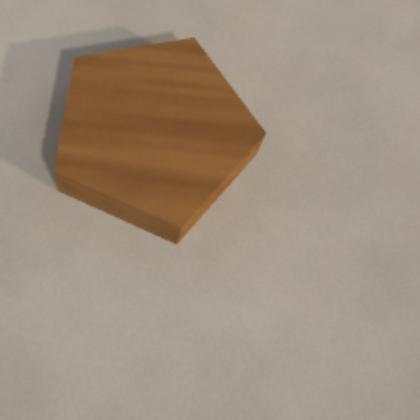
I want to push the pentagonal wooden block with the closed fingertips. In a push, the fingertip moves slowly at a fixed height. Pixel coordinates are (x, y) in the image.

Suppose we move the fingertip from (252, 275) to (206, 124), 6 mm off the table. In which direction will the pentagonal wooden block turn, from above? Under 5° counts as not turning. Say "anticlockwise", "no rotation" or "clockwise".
anticlockwise
